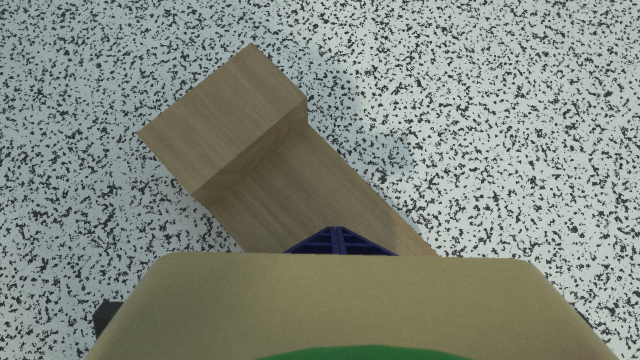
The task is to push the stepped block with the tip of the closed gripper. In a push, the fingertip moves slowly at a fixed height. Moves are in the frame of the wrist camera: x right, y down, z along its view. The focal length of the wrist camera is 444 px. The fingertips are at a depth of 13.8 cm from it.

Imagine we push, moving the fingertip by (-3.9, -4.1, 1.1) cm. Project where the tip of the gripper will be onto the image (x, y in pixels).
(218, 113)

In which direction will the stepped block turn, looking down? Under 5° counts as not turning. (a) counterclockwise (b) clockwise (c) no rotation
c

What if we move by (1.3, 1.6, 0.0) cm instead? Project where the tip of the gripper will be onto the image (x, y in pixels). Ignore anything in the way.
(377, 291)

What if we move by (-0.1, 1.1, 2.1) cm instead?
(330, 262)

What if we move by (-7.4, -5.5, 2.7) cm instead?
(132, 81)
